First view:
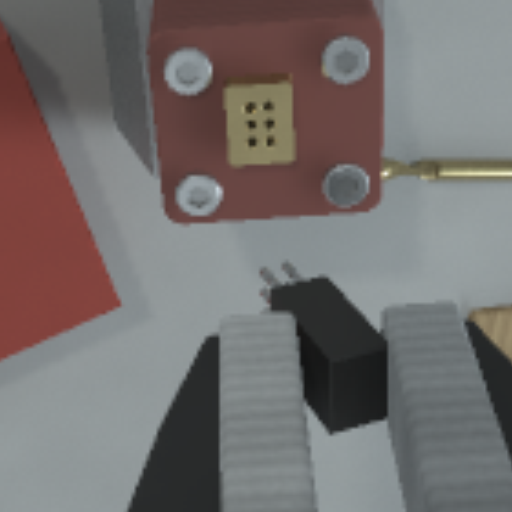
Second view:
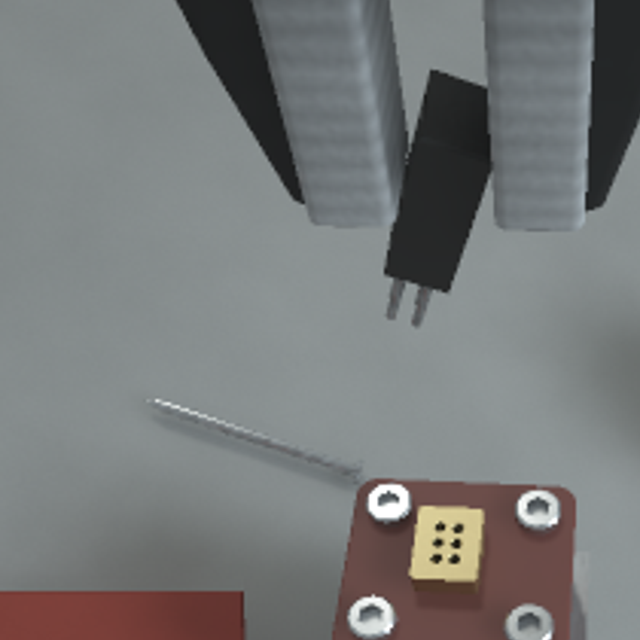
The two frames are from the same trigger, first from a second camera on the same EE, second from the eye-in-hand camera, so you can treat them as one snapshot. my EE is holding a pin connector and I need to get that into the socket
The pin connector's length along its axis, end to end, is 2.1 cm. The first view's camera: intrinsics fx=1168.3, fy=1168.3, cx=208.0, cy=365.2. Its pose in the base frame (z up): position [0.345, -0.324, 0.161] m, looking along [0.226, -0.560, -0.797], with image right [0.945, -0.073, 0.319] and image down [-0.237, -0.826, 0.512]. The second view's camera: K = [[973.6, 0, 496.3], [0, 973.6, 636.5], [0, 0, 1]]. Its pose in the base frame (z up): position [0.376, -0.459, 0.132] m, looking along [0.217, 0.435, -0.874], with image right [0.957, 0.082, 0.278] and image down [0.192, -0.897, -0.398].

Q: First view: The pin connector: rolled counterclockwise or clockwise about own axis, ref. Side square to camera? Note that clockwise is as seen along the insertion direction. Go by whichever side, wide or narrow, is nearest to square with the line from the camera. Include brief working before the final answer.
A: Across its tip, its midline runs from (261, 292) to (289, 285)
Square to the camera, that would run from (264, 298) to (287, 279)
So it's rolled about 31° clockwise
Final answer: clockwise
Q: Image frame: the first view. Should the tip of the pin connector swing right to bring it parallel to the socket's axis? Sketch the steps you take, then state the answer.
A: Tip at (275, 288)
20 mm back along its center line: (355, 385)
If it were straight, that would be at (285, 397)
The difference has a component of 70.8 px right
At about 10.71 px/mm, that's 70.8 / 10.71 = 6.6 mm
Its back end leans asin(6.6 / 20) = 19° that way, so its tip points left
Final answer: yes
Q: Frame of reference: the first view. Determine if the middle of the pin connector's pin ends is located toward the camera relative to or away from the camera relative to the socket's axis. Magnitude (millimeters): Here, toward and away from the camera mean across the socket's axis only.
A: 0.0 mm
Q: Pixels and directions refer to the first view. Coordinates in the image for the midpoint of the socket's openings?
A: (260, 125)
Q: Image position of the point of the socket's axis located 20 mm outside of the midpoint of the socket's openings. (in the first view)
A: (265, 187)
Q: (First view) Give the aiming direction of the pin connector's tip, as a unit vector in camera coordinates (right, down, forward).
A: [-0.33, -0.51, 0.80]
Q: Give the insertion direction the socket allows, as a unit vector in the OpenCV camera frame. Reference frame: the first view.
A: [0.00, -0.56, 0.83]
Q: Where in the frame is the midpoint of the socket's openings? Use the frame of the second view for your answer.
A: (447, 542)
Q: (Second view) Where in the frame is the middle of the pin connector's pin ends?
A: (406, 300)
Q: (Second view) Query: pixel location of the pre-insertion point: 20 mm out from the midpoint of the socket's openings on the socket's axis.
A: (432, 456)
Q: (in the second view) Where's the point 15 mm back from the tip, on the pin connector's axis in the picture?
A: (443, 175)
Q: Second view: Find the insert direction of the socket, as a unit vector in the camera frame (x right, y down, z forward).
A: [0.04, 0.44, 0.90]
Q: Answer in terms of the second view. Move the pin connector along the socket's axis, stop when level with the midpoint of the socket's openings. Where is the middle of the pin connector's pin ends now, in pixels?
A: (447, 542)
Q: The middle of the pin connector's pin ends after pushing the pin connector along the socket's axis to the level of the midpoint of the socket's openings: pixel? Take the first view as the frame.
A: (260, 125)
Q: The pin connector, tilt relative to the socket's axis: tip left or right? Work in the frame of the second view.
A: left
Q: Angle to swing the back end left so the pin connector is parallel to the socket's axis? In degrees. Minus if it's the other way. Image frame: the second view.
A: 19
